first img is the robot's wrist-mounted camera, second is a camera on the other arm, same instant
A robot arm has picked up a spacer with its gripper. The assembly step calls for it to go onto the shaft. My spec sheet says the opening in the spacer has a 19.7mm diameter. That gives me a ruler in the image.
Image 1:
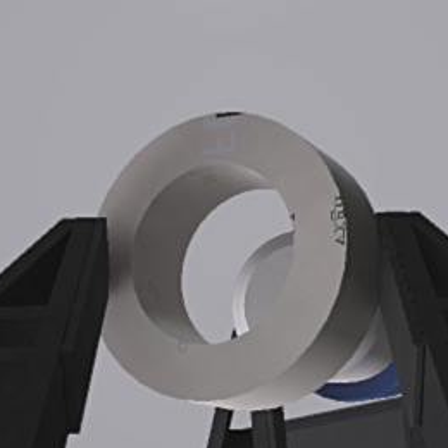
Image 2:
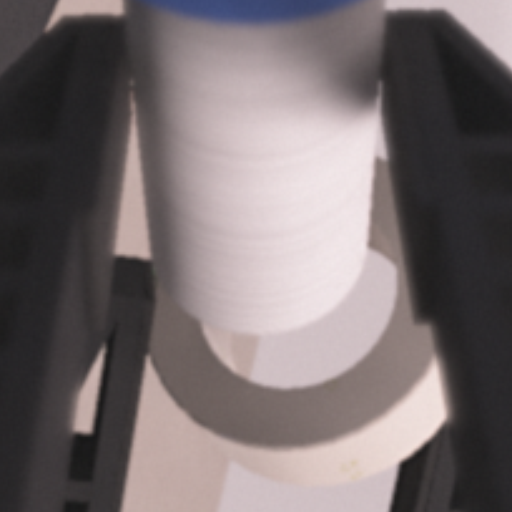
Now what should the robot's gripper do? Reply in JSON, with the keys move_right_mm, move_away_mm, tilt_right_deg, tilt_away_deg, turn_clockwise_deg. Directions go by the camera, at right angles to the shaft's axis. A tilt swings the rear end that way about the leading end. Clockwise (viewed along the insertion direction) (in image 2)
{"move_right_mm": -3.5, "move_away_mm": -3.1, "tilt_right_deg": -15, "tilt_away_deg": -7, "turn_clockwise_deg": 0}
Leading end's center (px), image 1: (256, 272)
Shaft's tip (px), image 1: (304, 304)
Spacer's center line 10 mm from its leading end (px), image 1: (214, 254)
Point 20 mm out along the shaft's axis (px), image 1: (275, 292)
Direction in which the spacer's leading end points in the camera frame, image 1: [0.44, 0.26, 0.86]
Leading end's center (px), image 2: (296, 288)
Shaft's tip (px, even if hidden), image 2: (258, 248)
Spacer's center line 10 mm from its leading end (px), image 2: (320, 326)
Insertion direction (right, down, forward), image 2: [0.00, -0.65, -0.76]
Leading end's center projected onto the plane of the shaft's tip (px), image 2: (297, 219)
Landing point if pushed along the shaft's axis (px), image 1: (275, 280)
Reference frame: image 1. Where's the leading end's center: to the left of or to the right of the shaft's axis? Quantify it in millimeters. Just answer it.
3.6 mm left
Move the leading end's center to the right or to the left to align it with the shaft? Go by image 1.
Right
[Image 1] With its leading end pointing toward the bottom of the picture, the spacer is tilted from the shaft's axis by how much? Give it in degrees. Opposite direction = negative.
6.2
